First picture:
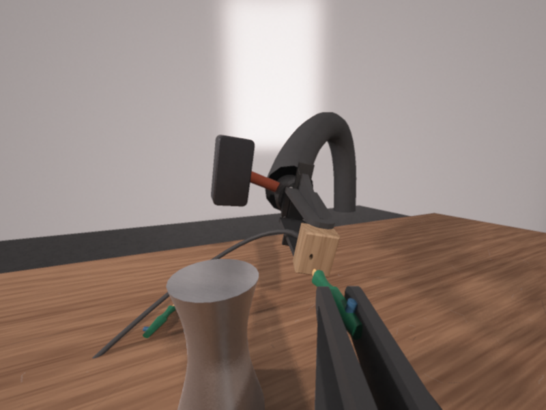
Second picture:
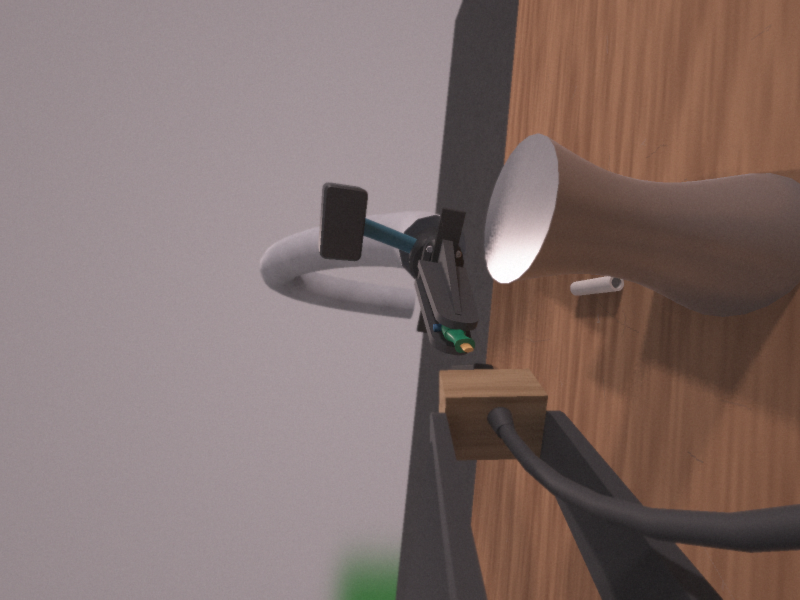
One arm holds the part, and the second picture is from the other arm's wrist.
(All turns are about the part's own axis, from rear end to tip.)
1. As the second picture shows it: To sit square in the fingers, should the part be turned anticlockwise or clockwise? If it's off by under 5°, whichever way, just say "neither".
Clockwise
